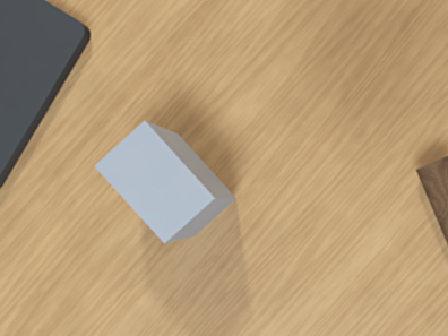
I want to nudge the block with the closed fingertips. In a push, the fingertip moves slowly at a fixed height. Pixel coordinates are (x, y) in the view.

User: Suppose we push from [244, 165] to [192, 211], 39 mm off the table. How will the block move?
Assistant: It slides, and turns clockwise by about 35° (seen from above).
